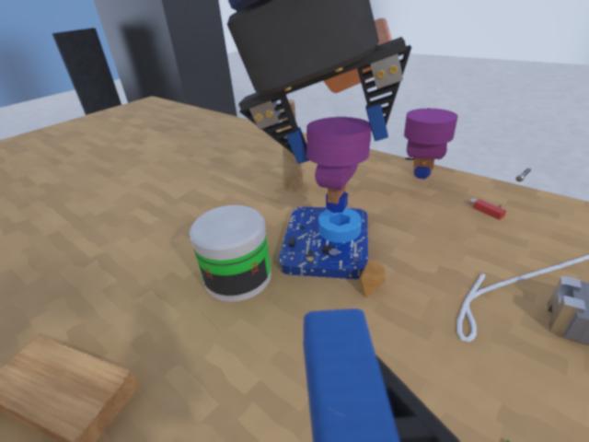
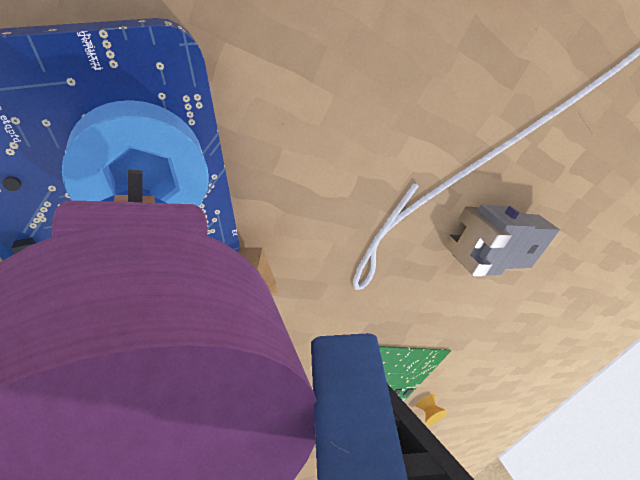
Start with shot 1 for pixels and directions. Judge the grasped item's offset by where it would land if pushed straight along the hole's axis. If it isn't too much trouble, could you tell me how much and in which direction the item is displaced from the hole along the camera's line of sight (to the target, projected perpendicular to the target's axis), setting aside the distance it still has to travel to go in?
2 mm toward the camera

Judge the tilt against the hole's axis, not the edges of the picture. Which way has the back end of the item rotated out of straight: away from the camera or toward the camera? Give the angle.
Away from the camera, 4.1°

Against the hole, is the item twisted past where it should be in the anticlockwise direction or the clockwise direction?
clockwise

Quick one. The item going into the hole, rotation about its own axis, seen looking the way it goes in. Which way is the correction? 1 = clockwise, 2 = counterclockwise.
2

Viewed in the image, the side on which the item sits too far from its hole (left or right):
Left

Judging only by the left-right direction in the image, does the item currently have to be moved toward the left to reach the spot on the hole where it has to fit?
No

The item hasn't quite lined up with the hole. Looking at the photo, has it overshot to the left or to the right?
It has overshot to the left.
